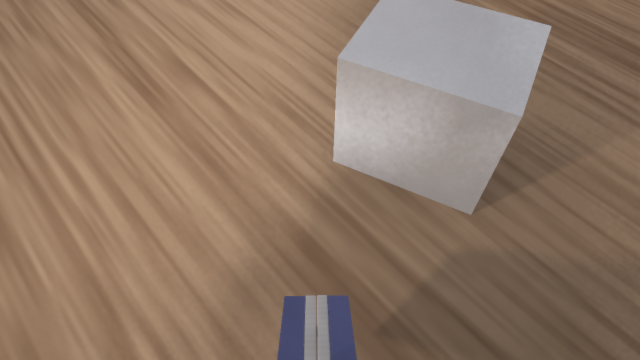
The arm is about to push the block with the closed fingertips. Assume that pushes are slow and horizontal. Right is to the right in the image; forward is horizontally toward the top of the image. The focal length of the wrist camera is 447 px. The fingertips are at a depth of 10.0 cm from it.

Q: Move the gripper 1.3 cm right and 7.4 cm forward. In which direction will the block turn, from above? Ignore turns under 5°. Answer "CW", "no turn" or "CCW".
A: CW

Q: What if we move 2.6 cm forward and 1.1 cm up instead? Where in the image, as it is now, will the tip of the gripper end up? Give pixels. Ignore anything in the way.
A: (317, 201)
